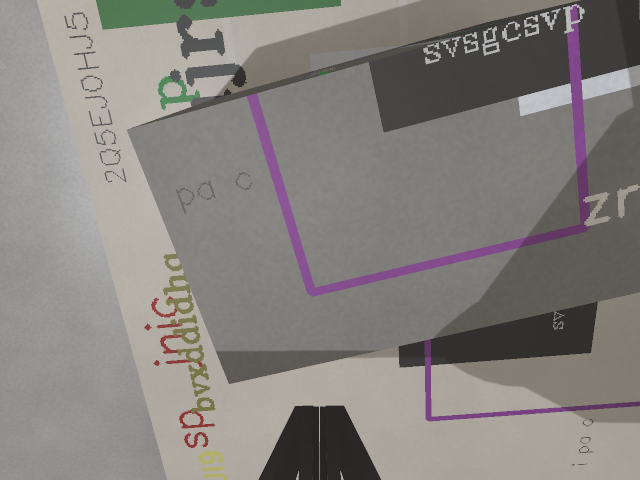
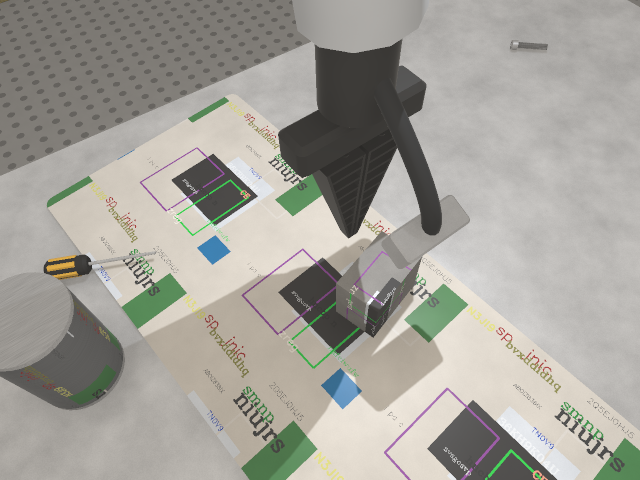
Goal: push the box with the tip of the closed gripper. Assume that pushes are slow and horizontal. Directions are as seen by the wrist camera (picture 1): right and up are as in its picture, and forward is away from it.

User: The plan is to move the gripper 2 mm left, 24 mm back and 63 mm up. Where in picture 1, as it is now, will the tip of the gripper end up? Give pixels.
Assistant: (310, 124)

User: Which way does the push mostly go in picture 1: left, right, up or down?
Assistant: up

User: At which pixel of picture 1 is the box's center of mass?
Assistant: (379, 172)

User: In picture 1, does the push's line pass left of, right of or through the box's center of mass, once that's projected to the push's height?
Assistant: Left of it

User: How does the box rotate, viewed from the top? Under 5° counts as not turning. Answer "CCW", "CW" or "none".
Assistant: CW
